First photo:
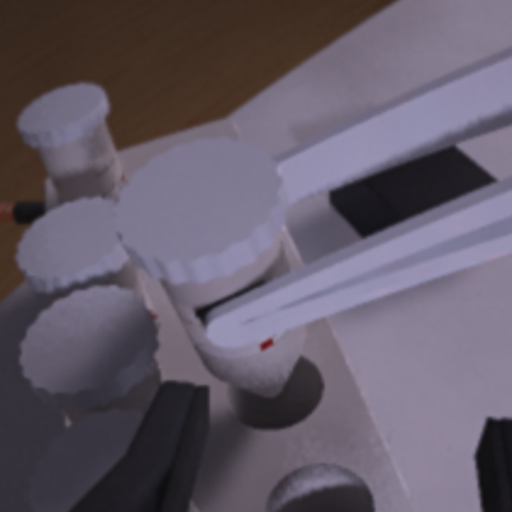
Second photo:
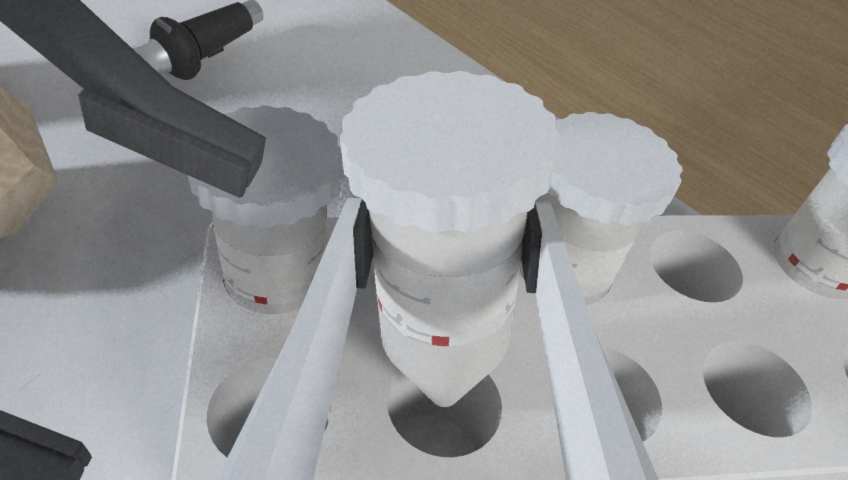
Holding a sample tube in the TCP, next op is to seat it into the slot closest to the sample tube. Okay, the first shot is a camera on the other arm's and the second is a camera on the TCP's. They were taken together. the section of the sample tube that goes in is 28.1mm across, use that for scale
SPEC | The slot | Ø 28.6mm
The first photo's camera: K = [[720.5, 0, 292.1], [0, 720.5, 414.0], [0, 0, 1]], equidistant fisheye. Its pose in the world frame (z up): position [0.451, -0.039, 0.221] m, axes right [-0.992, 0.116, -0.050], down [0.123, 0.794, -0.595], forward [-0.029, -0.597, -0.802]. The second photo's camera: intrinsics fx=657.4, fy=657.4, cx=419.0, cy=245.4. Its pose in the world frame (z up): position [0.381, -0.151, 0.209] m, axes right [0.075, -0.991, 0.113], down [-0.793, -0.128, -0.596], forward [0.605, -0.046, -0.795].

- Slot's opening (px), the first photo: (274, 389)
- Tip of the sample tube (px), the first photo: (270, 386)
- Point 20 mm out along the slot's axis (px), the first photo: (263, 344)
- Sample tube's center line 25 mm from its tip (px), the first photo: (251, 339)
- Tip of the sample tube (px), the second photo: (444, 394)
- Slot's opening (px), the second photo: (444, 401)
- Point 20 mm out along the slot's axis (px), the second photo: (456, 358)
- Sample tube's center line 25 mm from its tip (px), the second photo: (445, 331)
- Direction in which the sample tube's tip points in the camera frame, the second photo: [0.02, 0.71, 0.71]
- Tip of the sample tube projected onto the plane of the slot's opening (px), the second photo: (443, 398)
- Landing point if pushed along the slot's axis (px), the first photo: (271, 390)
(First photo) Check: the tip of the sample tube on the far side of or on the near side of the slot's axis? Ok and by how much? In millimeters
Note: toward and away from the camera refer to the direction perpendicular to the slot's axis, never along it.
0.3 mm to the near side
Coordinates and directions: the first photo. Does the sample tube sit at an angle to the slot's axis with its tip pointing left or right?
Right
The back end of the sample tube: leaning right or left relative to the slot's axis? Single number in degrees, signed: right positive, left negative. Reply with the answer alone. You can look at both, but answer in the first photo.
-3
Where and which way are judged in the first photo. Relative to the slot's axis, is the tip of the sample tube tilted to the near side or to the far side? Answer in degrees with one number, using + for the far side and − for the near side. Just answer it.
+7
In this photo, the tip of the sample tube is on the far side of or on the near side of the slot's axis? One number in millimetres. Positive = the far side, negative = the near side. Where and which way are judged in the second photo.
+0.8
